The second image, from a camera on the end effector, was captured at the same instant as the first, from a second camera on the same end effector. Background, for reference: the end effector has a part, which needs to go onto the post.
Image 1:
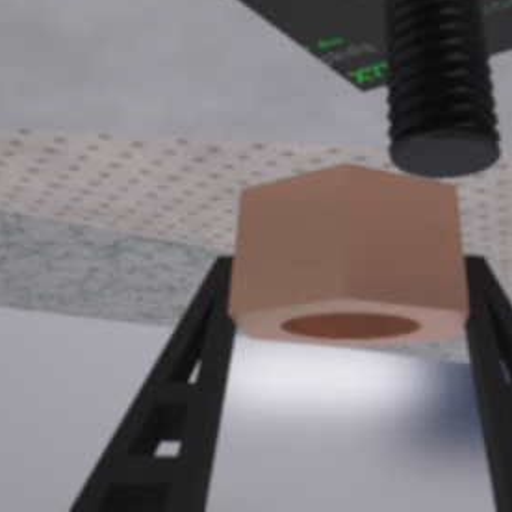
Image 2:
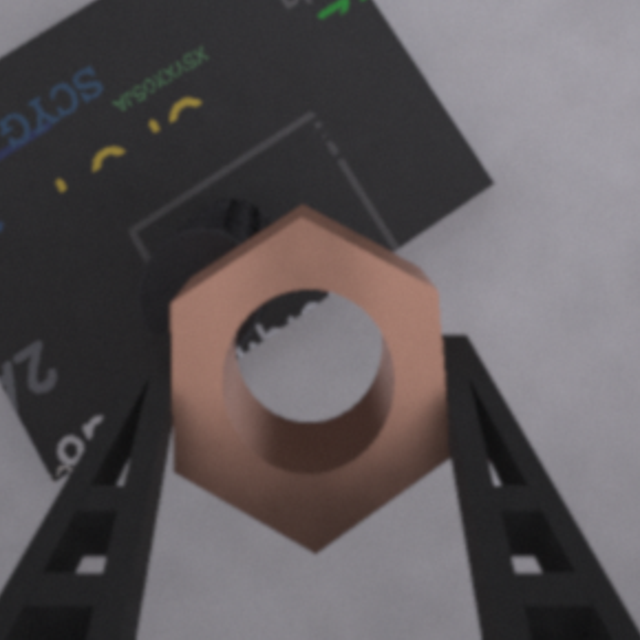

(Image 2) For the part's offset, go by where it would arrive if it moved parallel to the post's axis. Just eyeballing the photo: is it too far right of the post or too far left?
It's too far right.
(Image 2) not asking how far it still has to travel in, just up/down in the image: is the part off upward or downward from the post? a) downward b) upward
a
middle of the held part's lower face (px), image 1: (350, 206)
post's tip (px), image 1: (445, 159)
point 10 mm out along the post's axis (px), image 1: (449, 208)
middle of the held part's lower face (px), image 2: (308, 342)
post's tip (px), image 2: (200, 294)
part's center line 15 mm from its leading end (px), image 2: (308, 368)
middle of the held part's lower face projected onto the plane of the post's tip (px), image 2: (308, 325)
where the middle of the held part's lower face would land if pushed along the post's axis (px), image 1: (351, 148)
